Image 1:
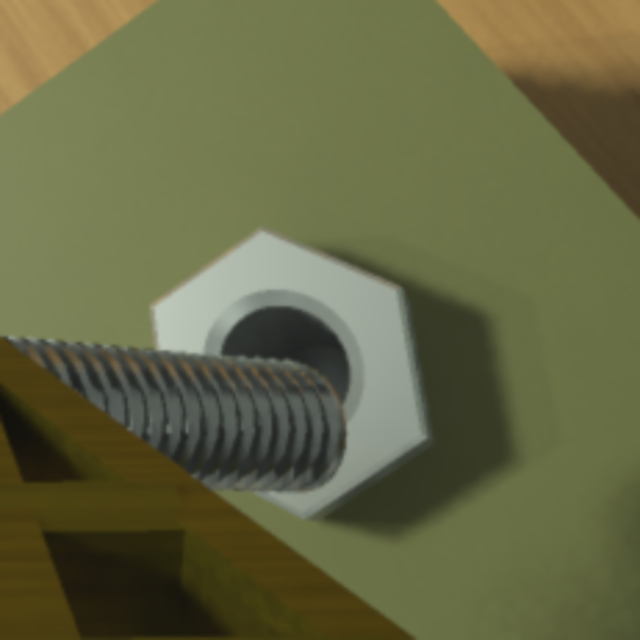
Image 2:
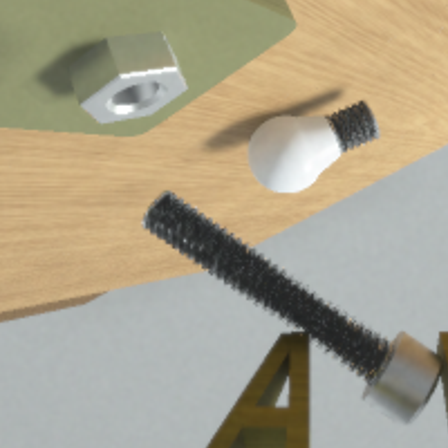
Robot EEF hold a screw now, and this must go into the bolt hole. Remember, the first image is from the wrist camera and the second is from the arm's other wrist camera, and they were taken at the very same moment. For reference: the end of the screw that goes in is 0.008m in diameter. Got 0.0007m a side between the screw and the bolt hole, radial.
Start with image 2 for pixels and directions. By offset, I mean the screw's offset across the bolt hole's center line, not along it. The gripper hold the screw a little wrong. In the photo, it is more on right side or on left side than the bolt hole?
Left side
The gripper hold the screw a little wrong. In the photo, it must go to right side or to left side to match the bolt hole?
Right side
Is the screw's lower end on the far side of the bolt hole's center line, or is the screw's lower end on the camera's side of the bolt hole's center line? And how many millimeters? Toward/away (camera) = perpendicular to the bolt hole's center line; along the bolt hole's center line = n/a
5 mm to the camera's side
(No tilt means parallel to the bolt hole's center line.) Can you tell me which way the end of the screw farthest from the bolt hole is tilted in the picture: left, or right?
Right
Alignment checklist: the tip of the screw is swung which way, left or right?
left
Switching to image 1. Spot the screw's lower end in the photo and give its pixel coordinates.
(297, 426)
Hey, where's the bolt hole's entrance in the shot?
(282, 367)
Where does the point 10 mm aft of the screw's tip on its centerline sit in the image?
(184, 419)
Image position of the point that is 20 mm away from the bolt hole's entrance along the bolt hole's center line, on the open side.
(244, 339)
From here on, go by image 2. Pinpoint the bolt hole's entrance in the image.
(137, 97)
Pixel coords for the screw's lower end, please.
(155, 208)
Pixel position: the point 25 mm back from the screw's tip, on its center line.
(277, 291)
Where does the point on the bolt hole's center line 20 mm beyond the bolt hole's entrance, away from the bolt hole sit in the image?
(173, 193)
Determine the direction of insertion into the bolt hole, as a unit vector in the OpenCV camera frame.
[-0.40, -0.88, 0.26]
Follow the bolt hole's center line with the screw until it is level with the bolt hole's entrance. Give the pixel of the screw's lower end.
(113, 92)
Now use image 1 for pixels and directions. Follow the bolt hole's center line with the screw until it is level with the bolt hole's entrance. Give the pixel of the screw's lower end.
(333, 446)
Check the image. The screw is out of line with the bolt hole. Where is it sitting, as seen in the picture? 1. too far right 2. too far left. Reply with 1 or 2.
1
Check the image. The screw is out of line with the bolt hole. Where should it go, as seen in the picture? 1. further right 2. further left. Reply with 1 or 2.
2
